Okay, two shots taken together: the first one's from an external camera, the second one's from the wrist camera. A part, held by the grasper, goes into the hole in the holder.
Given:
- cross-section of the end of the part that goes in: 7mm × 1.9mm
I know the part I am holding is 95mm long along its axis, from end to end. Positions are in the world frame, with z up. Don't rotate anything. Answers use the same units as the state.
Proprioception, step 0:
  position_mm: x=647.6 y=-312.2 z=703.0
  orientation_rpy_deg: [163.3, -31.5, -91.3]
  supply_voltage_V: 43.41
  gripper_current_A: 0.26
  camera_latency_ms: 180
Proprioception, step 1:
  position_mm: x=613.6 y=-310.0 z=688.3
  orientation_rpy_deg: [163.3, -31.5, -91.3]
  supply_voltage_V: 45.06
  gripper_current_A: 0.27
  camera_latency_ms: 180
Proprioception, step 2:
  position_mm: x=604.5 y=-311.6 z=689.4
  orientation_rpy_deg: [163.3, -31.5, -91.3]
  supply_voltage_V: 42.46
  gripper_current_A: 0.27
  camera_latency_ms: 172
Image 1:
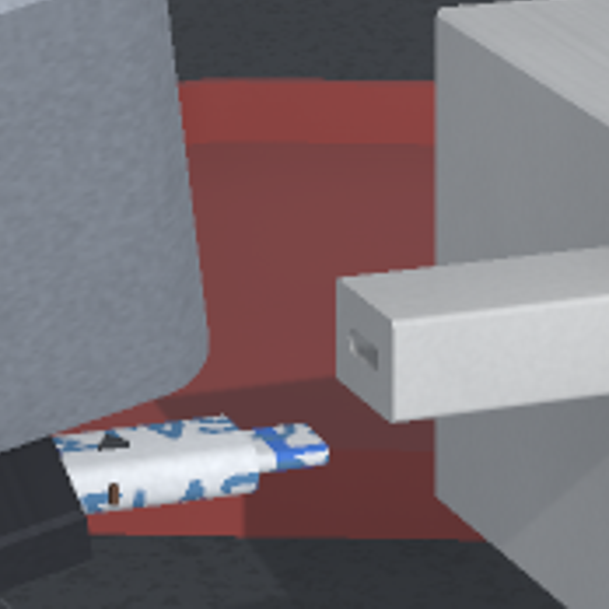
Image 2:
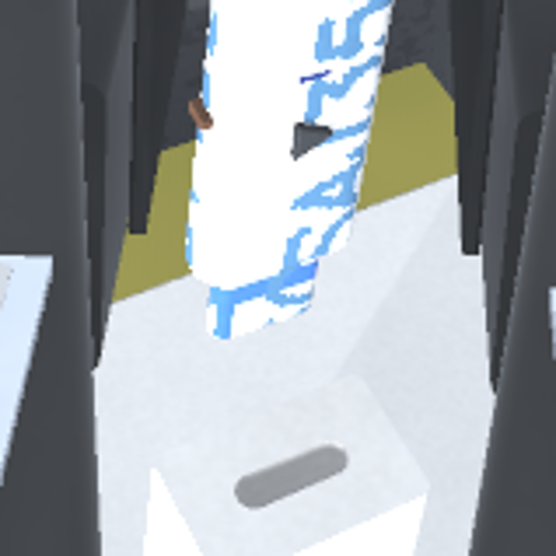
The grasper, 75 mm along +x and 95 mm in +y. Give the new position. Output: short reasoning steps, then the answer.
Now at x=604.5 y=-311.6 z=689.4
Move by x=75.0 y=95.0 z=0.0
x: 604.5 + 75.0 = 679.5
y: -311.6 + 95.0 = -216.6
z: 689.4 + 0.0 = 689.4
So: x=679.5 y=-216.6 z=689.4
